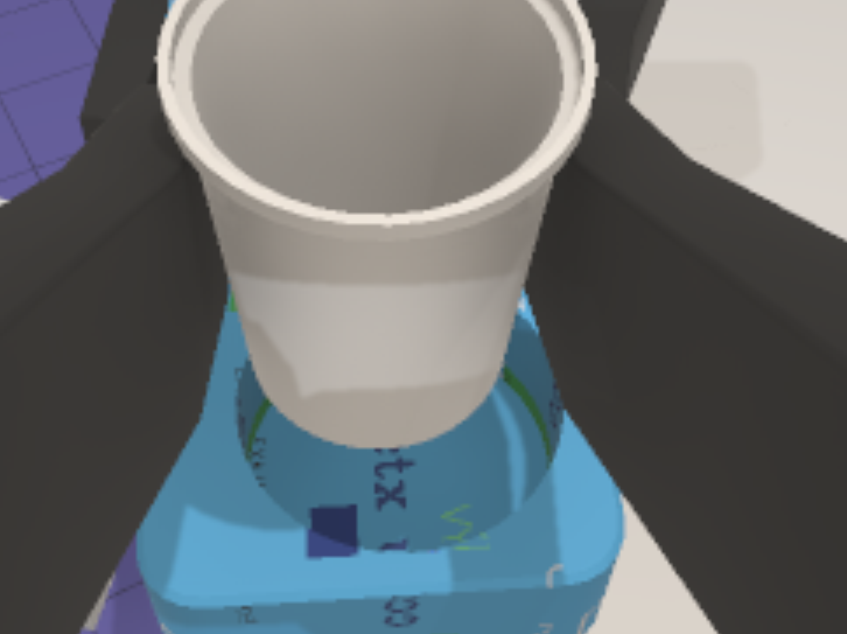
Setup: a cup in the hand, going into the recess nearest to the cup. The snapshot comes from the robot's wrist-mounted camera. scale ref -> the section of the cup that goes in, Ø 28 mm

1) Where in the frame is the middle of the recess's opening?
[400, 399]

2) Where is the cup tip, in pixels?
[377, 334]

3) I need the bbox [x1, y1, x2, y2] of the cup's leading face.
[250, 233, 504, 448]

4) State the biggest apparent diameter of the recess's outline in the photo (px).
326 px

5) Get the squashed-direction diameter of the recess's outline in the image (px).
283 px

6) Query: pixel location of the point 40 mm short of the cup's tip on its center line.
[378, 81]

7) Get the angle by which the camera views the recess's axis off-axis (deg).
30°

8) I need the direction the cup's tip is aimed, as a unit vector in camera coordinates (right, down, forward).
[-0.04, 0.58, 0.81]

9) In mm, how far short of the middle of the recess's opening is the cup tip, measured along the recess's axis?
14.5 mm

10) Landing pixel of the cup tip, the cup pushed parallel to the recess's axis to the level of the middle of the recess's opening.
[378, 401]

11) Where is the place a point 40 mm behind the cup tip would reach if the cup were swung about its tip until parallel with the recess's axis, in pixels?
[375, 78]

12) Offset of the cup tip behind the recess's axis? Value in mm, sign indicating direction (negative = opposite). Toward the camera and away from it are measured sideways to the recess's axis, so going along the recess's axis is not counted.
-0.3

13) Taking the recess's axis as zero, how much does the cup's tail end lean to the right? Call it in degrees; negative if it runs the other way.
0

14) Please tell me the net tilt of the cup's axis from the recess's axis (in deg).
1°
